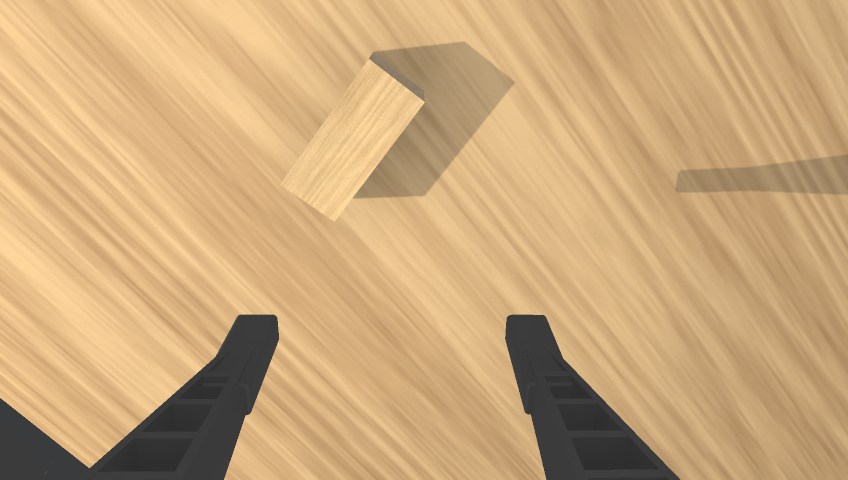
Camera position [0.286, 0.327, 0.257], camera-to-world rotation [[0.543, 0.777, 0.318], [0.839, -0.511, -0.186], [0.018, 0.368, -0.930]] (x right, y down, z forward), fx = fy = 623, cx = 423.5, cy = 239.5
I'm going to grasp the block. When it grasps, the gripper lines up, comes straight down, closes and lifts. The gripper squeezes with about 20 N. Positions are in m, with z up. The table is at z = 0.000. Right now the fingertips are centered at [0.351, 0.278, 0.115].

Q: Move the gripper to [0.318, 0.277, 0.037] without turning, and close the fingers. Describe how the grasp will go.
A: The fingers miss it, and close on air.

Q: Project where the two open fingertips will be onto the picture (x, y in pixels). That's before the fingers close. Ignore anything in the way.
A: [265, 154] and [429, 155]

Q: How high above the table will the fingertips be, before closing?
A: 0.037 m
